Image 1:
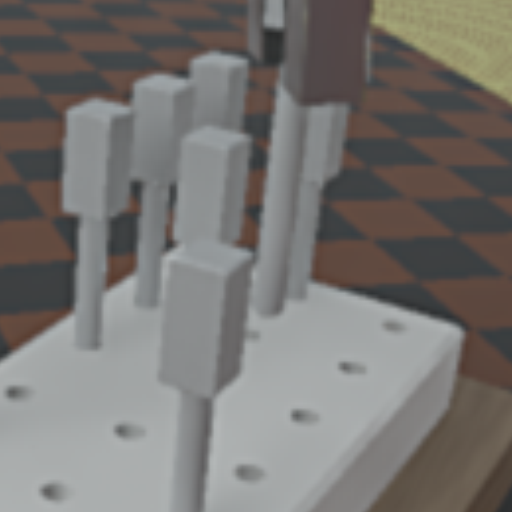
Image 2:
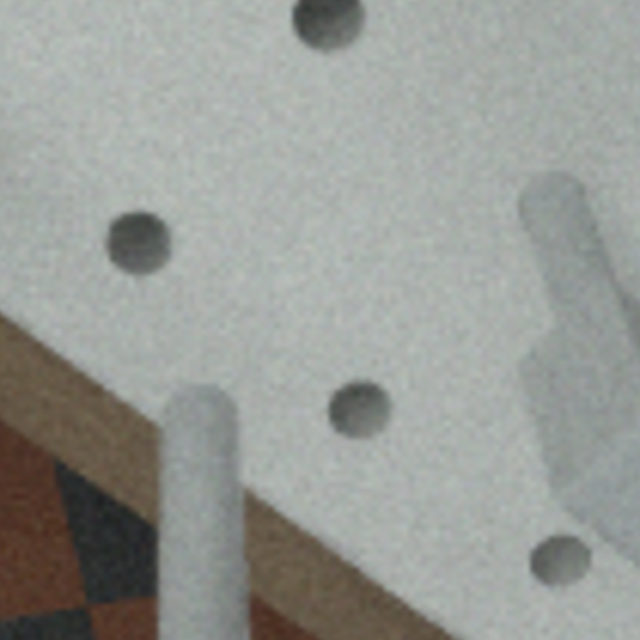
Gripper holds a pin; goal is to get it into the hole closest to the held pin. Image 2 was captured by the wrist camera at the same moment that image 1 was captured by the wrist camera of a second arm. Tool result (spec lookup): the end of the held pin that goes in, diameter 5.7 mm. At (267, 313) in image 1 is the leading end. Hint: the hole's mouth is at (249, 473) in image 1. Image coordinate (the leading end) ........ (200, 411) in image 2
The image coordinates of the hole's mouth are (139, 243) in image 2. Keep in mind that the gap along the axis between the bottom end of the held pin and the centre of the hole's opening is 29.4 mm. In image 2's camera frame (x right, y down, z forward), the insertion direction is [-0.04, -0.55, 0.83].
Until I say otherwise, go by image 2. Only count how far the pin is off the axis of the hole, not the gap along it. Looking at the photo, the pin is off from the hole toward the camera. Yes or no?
No

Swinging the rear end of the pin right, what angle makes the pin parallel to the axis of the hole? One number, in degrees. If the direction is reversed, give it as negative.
0

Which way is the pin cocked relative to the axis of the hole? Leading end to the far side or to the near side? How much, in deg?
0°
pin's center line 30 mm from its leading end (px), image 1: (287, 149)
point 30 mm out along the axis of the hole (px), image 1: (268, 324)
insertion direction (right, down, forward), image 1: [-0.12, 0.82, 0.55]
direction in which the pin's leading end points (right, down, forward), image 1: [-0.11, 0.83, 0.55]
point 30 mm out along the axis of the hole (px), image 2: (127, 399)
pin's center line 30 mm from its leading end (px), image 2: (202, 625)
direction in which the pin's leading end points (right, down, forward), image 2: [-0.05, -0.55, 0.83]
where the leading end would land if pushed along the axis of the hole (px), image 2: (202, 257)
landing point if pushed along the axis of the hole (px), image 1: (249, 457)
